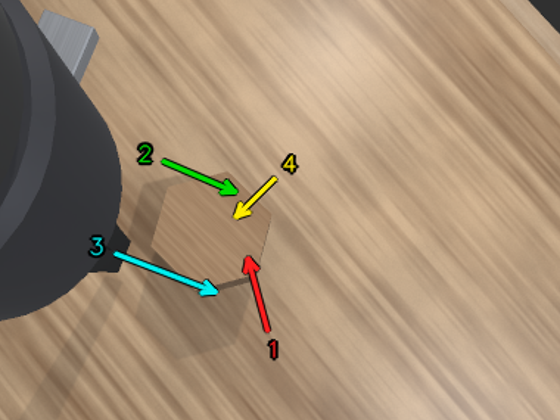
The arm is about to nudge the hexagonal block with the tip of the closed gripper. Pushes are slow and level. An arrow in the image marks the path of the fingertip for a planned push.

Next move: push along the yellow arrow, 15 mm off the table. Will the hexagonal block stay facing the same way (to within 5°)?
Yes
